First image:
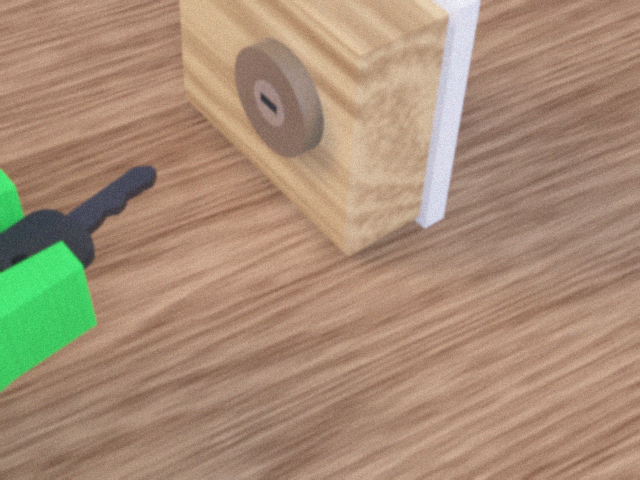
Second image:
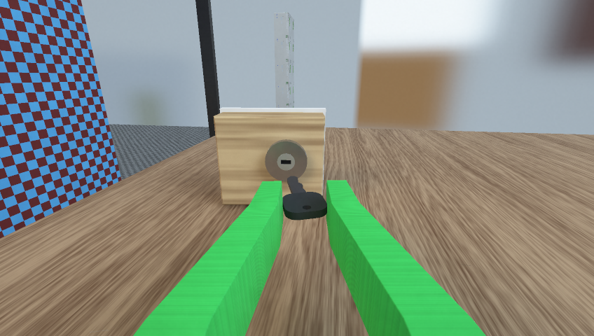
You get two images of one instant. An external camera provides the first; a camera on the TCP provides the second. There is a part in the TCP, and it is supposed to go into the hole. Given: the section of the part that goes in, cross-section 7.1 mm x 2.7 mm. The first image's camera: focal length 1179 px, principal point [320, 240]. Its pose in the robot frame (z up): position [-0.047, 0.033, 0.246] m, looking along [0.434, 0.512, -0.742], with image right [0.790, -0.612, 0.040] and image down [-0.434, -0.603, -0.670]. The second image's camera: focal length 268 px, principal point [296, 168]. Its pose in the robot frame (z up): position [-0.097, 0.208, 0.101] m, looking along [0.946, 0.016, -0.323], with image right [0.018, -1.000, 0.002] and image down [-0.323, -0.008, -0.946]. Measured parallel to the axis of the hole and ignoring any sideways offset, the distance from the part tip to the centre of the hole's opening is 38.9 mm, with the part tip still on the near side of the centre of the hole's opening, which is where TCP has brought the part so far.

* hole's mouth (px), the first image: [268, 103]
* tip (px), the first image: [153, 171]
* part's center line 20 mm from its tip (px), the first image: [91, 216]
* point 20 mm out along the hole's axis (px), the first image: [204, 133]
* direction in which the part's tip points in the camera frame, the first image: [0.66, -0.55, 0.51]
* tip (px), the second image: [292, 178]
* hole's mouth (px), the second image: [286, 162]
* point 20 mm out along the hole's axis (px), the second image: [284, 171]
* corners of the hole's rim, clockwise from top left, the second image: [280, 160], [291, 160], [291, 164], [281, 163]
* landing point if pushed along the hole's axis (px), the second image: [294, 159]
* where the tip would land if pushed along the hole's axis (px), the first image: [282, 109]
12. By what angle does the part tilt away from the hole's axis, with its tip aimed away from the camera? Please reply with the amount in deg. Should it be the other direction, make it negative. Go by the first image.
6.9
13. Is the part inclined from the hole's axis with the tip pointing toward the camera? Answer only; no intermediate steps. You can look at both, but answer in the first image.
no
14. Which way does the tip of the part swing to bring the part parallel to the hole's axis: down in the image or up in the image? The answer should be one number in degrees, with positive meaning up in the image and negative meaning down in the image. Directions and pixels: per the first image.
-9.0
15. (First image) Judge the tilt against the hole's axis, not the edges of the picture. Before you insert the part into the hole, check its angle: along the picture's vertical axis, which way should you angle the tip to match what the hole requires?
Down
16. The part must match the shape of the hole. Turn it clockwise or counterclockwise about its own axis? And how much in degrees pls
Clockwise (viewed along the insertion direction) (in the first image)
clockwise, 1.5°
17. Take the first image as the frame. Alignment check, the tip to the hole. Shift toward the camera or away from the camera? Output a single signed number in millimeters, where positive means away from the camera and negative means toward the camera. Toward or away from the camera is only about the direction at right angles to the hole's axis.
6
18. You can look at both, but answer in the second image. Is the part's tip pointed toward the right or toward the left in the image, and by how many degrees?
Toward the left, 11.3°
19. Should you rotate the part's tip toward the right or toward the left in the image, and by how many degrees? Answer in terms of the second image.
Toward the right, 11.3°
